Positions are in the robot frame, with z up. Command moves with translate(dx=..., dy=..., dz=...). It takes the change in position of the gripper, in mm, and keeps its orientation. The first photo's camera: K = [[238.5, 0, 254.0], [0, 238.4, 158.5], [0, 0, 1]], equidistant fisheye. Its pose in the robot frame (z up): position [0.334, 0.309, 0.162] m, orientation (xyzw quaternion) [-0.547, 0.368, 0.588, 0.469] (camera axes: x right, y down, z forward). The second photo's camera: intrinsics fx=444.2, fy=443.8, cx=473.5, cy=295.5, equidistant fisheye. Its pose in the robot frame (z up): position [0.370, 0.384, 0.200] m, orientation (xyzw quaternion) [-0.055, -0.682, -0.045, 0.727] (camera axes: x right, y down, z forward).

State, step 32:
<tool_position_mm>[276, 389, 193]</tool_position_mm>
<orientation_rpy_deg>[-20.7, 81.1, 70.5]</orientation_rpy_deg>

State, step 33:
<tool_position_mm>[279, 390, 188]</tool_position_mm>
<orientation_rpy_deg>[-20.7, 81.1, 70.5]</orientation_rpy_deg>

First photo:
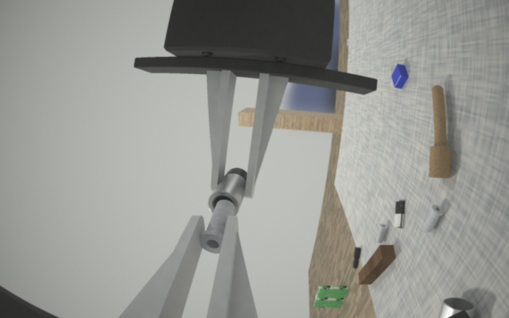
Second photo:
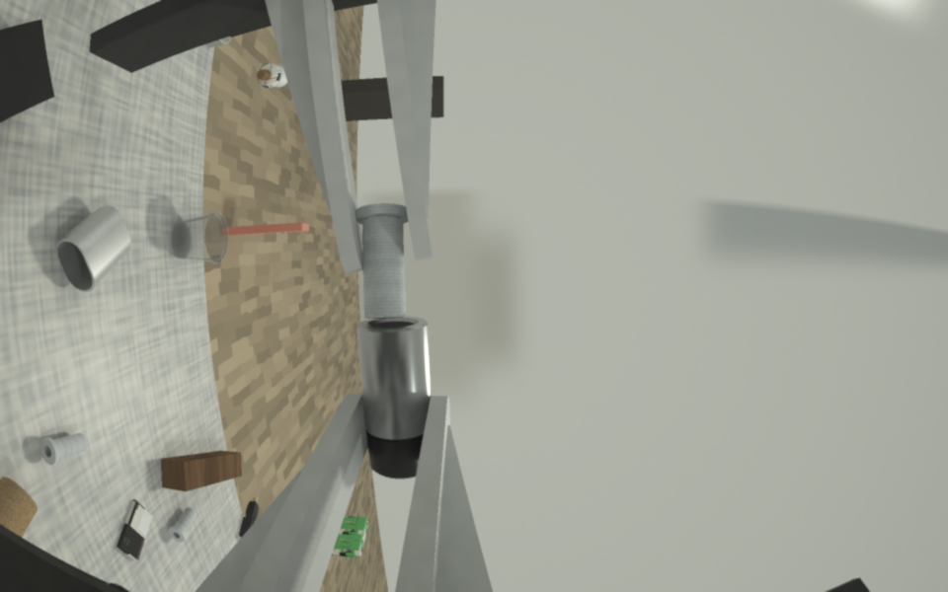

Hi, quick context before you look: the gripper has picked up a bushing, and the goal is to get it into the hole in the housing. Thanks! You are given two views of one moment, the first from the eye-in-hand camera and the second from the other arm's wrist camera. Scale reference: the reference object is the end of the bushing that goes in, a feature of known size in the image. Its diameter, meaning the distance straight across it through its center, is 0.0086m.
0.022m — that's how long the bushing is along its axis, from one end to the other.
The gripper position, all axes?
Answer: [279, 390, 188]

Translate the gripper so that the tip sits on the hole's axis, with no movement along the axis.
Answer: translate(dx=0, dy=0, dz=1)

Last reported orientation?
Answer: [-20.7, 81.1, 70.5]

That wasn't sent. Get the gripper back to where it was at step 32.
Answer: translate(dx=-3, dy=-1, dz=5)
